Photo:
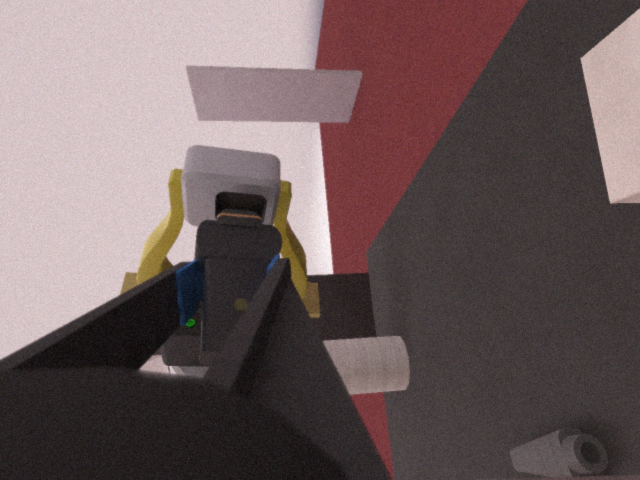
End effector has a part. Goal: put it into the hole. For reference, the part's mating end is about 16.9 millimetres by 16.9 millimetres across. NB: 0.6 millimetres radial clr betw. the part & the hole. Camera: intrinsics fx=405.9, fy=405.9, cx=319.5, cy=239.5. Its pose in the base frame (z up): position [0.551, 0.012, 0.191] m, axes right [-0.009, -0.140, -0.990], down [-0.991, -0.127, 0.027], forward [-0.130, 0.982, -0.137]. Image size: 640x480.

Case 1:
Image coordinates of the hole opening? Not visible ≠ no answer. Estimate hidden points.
[240, 209]

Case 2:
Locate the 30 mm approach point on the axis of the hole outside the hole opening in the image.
[236, 273]

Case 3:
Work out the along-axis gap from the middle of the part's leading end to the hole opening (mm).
4 mm

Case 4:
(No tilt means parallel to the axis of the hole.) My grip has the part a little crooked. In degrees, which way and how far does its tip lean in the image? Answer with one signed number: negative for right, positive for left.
3.8°

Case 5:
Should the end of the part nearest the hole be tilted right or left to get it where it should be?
right

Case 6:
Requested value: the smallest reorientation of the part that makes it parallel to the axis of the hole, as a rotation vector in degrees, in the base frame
[-3, 3, 1]

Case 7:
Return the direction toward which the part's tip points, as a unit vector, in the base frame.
[0.74, 0.67, 0.02]

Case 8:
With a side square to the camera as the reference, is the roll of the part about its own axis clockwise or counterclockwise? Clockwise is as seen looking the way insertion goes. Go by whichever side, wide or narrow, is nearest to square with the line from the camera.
Clockwise

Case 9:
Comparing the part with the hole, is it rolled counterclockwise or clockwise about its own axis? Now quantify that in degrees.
Clockwise, 4.3°

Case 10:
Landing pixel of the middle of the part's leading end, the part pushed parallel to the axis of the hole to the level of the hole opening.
[238, 211]

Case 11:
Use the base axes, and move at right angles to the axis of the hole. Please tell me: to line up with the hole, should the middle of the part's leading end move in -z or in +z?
-z

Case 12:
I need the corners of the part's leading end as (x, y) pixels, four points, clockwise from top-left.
[222, 208], [256, 211], [251, 230], [219, 228]

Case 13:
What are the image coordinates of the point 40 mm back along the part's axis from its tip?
[238, 311]

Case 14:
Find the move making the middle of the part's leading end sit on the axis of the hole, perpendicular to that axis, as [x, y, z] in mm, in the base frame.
[0.9, -1.0, -1.1]

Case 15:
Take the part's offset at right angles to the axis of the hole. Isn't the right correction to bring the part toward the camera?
Yes

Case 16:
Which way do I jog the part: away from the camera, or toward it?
toward

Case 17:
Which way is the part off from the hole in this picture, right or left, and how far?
Left, 1 mm

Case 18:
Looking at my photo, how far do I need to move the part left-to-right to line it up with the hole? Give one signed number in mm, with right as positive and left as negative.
+1 mm

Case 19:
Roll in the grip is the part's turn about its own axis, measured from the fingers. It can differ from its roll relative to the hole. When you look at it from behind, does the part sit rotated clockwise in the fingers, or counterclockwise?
clockwise

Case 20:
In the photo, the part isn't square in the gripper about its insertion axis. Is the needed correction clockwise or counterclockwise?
Counterclockwise

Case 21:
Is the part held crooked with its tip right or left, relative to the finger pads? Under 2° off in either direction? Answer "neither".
Left

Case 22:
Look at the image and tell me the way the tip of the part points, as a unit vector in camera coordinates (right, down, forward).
[-0.12, -0.82, 0.56]
